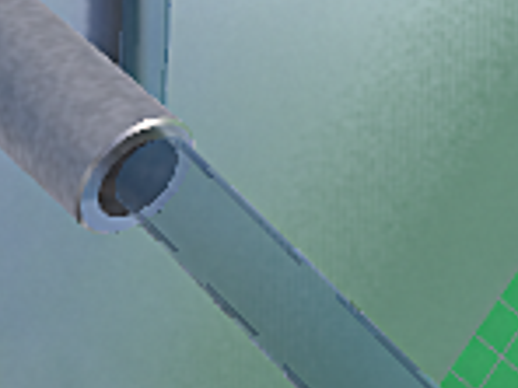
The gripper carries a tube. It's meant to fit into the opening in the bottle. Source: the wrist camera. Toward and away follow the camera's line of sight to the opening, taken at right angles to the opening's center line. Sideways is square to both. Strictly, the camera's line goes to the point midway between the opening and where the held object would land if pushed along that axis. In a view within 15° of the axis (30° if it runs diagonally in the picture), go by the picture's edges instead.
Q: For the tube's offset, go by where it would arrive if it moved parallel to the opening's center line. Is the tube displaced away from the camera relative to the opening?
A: No
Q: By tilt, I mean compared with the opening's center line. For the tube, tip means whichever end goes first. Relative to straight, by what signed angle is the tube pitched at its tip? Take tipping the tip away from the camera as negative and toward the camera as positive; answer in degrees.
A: -4°
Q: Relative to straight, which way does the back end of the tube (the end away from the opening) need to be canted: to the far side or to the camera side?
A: Far side
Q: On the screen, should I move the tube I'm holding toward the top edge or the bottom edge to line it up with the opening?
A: bottom
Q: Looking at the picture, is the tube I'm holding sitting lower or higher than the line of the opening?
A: higher
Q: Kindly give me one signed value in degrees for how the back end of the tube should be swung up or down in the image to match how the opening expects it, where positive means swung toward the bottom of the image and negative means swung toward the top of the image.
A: -3°
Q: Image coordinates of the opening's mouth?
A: (138, 178)
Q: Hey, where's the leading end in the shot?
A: (154, 172)
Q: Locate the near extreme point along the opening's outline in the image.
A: (117, 159)
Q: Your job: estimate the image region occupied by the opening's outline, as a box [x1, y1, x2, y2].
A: [97, 139, 177, 217]
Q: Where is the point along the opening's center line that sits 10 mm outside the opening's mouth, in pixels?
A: (205, 238)
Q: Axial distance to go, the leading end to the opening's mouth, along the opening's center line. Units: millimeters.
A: 1 mm
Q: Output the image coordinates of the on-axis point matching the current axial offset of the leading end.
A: (148, 186)
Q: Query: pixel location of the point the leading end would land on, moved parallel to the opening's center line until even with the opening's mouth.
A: (144, 164)
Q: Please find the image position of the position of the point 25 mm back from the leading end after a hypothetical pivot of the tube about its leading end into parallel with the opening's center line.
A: (332, 330)
